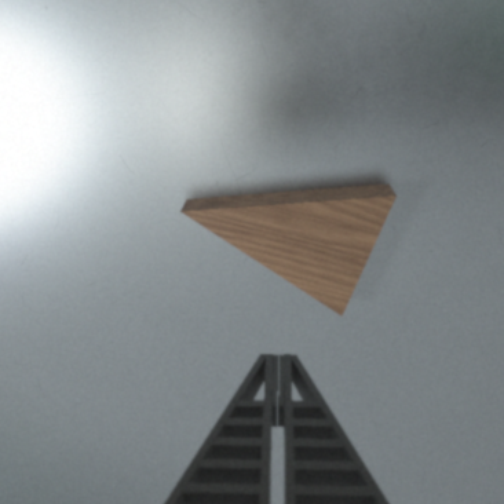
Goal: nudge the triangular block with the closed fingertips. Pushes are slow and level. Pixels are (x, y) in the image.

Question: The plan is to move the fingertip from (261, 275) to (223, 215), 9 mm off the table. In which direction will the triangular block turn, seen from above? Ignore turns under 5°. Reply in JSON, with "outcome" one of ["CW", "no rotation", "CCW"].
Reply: {"outcome": "CW"}
